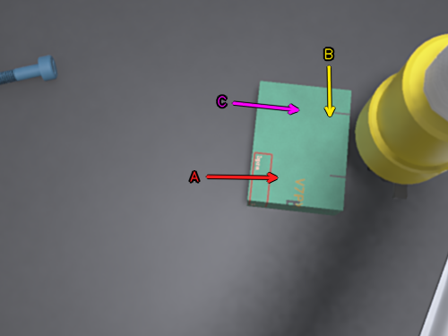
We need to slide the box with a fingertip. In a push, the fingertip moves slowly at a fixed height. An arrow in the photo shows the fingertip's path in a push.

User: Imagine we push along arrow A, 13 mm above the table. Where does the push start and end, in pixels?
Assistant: From (207, 176) to (275, 177)

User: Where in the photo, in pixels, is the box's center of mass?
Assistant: (298, 149)

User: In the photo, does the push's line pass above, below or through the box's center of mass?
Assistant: Below it

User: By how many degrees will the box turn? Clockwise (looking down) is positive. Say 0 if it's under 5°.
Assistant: -9
